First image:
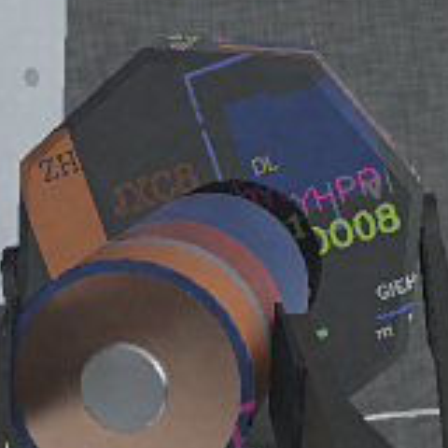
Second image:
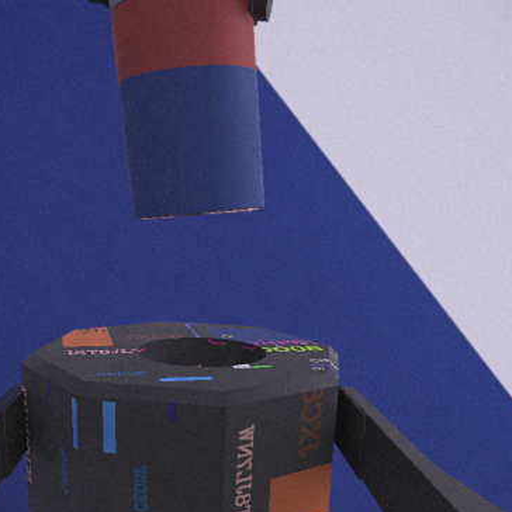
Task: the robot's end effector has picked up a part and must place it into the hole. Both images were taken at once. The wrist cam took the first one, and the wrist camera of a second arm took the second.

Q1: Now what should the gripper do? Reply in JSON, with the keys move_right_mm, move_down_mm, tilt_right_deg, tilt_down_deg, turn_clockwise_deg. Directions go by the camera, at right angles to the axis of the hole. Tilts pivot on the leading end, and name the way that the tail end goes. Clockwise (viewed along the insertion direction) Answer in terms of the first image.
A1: {"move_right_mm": 1.5, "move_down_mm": 2.4, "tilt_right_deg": 6, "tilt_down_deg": 1, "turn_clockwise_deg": 0}
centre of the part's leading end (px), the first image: (213, 288)
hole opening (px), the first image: (234, 266)
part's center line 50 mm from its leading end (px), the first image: (125, 386)
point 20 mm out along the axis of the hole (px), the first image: (226, 294)
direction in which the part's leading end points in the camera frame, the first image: [0.21, -0.25, 0.95]
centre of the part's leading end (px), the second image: (198, 214)
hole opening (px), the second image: (201, 350)
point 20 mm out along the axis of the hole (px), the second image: (203, 251)
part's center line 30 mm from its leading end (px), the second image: (184, 47)
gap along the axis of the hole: 27.0 mm
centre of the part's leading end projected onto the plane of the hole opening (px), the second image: (196, 348)
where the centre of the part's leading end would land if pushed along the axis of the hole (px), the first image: (224, 251)
